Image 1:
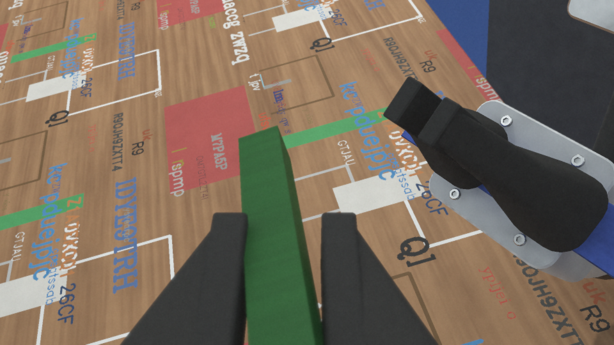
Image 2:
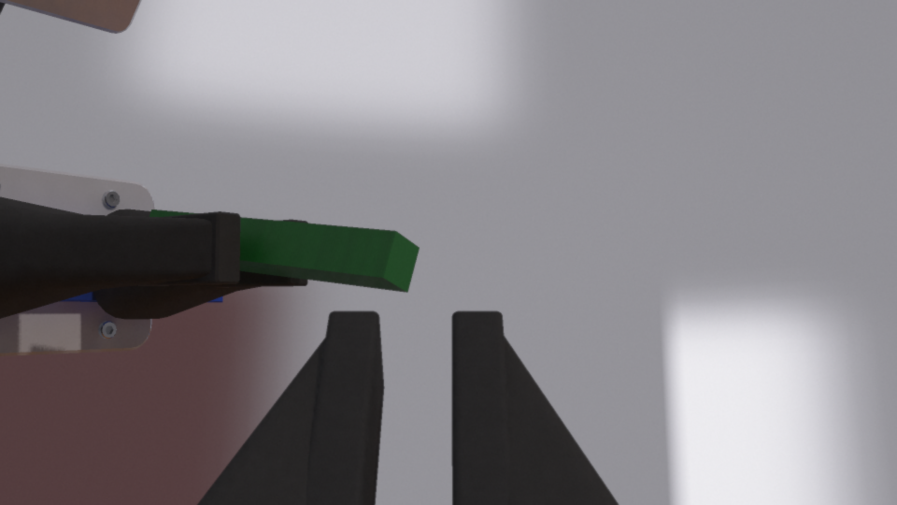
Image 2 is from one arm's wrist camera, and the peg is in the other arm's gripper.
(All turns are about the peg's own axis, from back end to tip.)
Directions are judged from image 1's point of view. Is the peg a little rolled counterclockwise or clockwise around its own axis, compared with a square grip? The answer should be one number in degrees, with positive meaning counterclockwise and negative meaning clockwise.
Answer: 17.2
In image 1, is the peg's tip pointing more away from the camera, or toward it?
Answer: Away
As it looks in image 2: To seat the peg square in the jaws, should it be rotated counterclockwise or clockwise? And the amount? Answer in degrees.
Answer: Counterclockwise, 17.2°
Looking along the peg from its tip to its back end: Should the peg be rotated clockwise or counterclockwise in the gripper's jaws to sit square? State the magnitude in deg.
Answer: Counterclockwise, 17.2°
